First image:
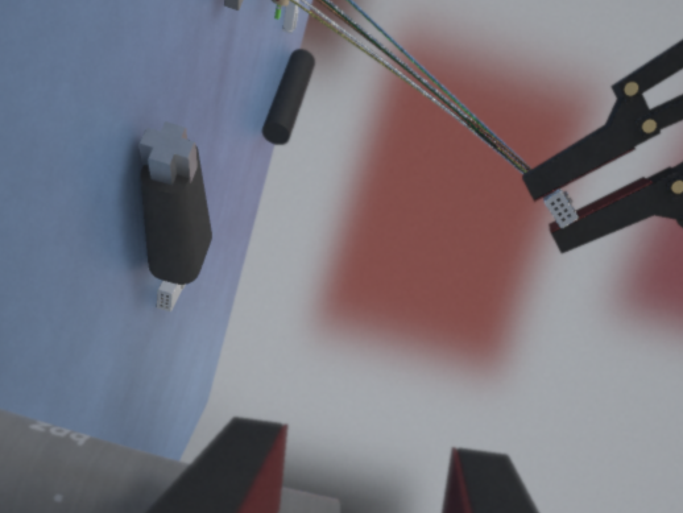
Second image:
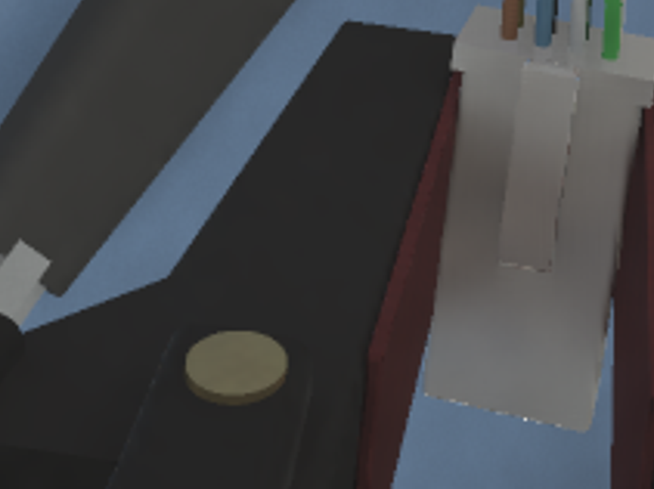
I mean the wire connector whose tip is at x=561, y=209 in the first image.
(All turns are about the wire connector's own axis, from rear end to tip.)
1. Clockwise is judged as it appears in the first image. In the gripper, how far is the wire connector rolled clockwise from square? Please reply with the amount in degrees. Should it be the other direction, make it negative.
-6
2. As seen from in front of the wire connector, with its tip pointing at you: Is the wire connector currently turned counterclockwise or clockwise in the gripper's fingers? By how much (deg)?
counterclockwise, 6 deg
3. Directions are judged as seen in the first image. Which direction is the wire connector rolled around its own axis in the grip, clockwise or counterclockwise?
counterclockwise
